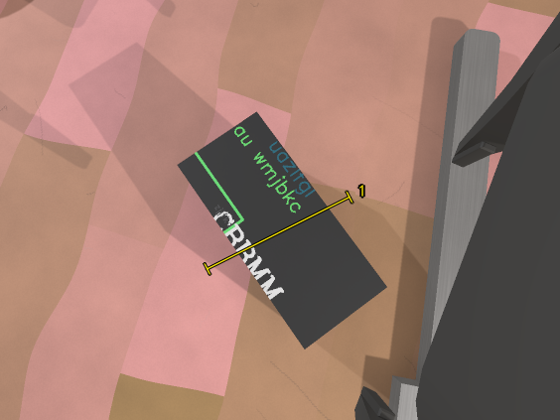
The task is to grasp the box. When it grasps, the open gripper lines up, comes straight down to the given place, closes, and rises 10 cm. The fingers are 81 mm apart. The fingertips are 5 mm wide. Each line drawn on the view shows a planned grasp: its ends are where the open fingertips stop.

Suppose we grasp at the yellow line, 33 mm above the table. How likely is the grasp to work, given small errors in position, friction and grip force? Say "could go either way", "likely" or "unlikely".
likely
